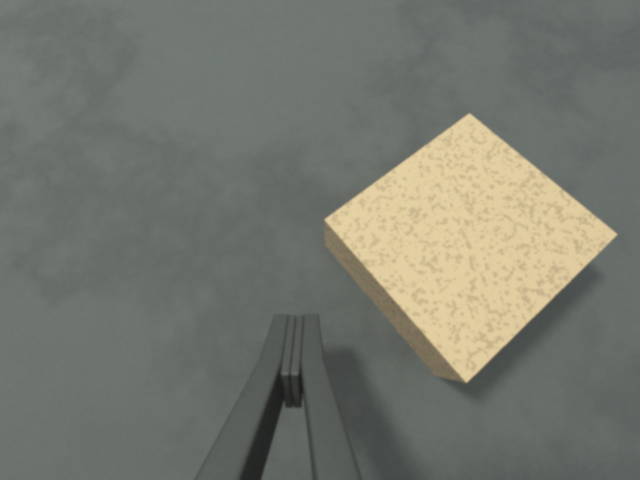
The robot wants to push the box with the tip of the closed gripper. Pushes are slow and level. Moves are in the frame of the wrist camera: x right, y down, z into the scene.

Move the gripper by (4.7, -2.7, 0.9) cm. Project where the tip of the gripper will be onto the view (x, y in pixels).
(423, 254)

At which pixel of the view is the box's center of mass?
(453, 240)

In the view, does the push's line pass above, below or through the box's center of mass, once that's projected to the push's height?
Through it

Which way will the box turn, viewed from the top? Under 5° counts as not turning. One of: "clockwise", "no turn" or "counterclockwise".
no turn

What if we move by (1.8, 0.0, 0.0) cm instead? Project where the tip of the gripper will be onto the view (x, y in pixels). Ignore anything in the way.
(347, 331)

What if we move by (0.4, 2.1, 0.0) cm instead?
(308, 389)

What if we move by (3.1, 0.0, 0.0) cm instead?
(386, 331)
